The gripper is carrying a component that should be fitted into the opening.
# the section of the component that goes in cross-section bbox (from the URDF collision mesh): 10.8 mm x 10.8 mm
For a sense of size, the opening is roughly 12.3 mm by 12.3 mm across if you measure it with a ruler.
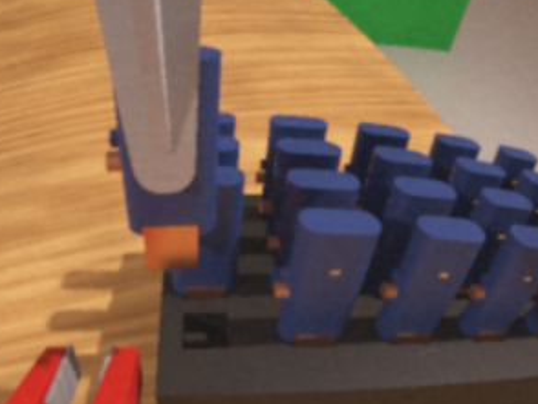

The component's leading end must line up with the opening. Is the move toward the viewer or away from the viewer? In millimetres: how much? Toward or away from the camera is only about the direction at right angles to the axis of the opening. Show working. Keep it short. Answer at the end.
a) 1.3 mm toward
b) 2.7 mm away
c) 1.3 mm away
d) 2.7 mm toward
Tip at [173, 253], opening at [205, 329]
Gap along the axis ≈ 25.7 mm
Pushed straight in, it lands at [177, 326]
Its miss has a component of 3.8 px away from the viewer
Scale that way ≈ 2.93 px/mm
Offset = 3.8 / 2.93 = 1.3 mm
So: a
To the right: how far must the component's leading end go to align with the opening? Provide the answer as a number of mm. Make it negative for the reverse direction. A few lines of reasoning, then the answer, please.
Tip at [173, 253], opening at [205, 329]
Gap along the axis ≈ 25.7 mm
Pushed straight in, it lands at [177, 326]
Its miss has a component of 28.0 px to the left
Scale that way ≈ 3.79 px/mm
Offset = 28.0 / 3.79 = 7.4 mm
So: +7.4
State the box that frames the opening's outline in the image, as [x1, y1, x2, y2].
[182, 312, 230, 348]
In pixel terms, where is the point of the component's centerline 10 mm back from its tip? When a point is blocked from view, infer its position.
[171, 217]
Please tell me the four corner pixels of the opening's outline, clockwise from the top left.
[182, 312], [228, 312], [230, 348], [182, 348]
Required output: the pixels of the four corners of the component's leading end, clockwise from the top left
[152, 238], [196, 238], [196, 269], [148, 269]
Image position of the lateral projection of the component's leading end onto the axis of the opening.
[206, 256]
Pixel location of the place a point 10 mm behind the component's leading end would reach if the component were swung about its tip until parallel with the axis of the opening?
[171, 217]
